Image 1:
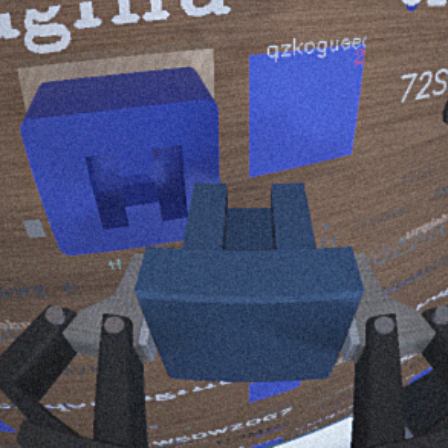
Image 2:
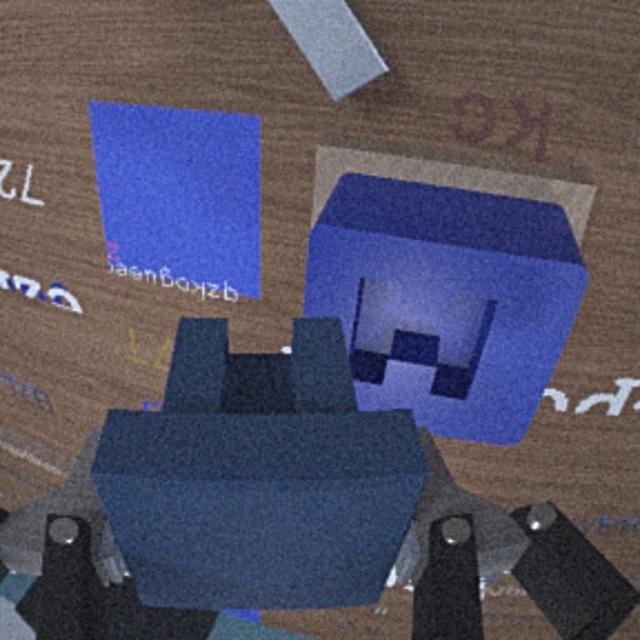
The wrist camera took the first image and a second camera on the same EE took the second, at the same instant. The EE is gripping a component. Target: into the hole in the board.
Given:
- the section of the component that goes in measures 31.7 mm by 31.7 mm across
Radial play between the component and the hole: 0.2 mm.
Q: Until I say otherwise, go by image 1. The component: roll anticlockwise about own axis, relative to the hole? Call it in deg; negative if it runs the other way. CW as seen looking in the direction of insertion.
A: 1.2
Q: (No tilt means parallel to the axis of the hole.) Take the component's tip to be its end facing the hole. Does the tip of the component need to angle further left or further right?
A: Further left
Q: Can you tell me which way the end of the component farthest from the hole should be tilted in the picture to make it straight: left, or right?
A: Right
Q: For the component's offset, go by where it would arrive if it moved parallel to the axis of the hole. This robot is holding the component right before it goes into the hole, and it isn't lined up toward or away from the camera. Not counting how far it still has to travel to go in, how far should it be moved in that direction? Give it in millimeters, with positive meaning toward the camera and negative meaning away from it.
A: +7.2 mm
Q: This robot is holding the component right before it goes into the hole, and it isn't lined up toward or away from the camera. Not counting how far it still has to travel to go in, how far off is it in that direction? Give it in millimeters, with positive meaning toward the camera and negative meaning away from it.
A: -7.2 mm
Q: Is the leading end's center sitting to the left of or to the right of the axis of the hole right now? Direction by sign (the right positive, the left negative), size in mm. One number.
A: 30.9
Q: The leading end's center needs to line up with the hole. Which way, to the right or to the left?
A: left
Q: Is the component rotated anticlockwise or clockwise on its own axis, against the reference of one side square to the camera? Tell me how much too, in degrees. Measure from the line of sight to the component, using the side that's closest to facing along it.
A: 0.0°
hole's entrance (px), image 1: (139, 190)
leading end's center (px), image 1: (249, 222)
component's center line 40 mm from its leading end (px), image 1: (249, 334)
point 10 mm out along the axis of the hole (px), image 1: (142, 208)
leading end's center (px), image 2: (259, 375)
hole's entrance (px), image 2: (417, 343)
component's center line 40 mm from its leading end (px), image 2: (259, 538)
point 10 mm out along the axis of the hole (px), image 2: (413, 371)
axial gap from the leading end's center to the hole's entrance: 23.5 mm
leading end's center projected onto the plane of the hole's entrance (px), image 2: (291, 313)
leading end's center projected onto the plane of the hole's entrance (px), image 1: (227, 180)
